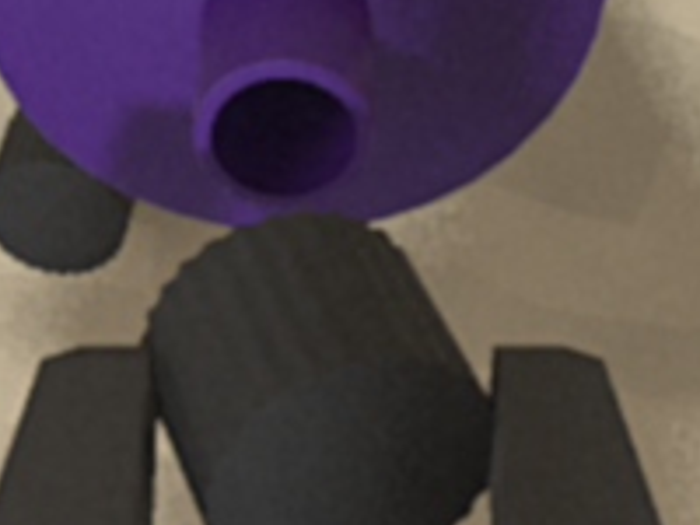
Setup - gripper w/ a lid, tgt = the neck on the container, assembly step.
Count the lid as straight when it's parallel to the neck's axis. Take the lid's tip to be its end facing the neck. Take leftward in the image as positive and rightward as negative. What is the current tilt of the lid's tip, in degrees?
18.4°

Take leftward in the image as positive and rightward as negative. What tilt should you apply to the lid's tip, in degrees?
-18.4°

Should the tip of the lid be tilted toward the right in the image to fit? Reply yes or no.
yes
